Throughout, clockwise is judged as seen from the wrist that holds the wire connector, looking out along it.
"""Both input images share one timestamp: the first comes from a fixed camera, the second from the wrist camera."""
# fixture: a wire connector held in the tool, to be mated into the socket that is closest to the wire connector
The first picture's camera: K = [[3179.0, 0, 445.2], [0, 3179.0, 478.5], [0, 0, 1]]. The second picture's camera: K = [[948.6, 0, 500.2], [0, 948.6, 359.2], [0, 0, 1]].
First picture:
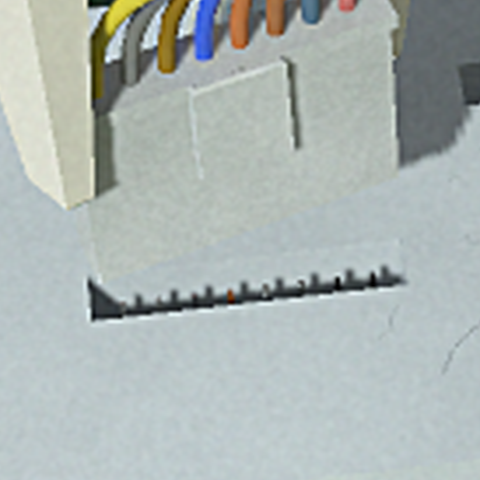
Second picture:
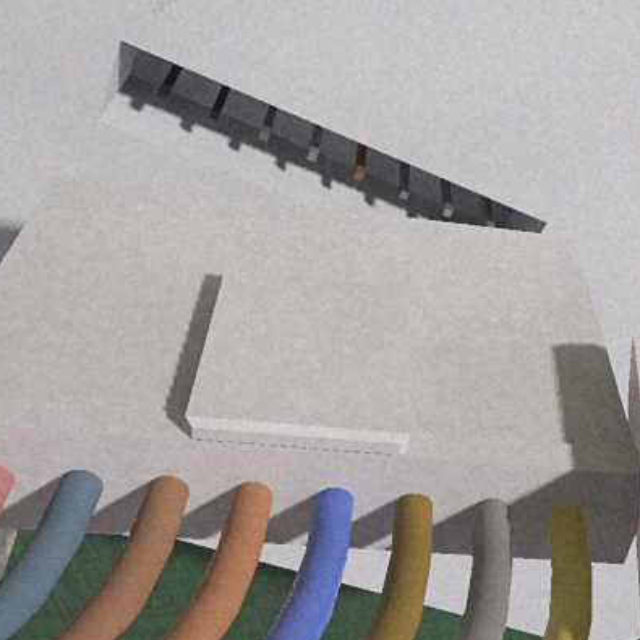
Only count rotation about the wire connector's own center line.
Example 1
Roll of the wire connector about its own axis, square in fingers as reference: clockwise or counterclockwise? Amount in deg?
Clockwise, 13°
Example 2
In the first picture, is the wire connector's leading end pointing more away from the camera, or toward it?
Away
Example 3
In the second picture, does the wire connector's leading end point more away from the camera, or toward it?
Away
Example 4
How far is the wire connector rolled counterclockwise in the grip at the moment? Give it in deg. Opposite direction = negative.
-13
